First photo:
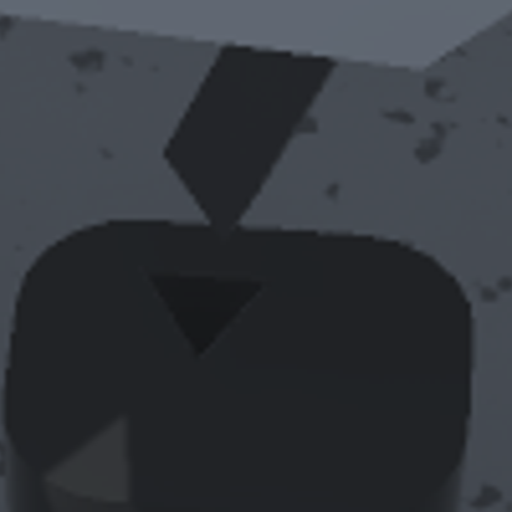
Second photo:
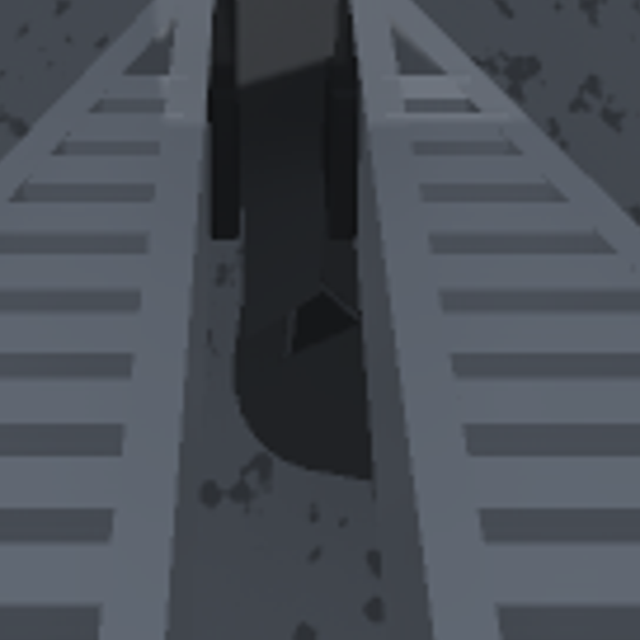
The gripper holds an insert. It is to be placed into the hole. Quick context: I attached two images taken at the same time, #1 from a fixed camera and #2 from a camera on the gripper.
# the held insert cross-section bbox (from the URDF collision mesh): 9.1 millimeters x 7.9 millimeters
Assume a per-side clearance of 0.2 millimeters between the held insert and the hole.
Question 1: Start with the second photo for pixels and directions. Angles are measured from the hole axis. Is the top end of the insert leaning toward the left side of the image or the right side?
Right side
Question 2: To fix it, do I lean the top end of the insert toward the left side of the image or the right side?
Left side
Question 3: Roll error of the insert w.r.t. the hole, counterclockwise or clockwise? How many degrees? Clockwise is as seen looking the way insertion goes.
counterclockwise, 10°
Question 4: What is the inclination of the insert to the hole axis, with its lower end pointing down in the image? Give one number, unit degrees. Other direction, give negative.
20
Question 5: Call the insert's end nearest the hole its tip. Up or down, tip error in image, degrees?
Down 20°
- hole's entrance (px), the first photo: (204, 301)
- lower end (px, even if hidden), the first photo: (216, 194)
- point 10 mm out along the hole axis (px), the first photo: (206, 217)
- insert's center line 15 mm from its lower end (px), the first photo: (288, 73)
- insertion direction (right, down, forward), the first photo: [0.02, 0.61, 0.80]
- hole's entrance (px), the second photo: (314, 311)
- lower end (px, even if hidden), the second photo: (269, 296)
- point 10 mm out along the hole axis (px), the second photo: (312, 308)
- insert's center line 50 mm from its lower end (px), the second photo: (271, 38)
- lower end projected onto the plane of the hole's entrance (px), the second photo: (272, 299)
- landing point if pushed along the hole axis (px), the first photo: (215, 256)
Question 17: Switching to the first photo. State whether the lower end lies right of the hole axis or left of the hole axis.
right
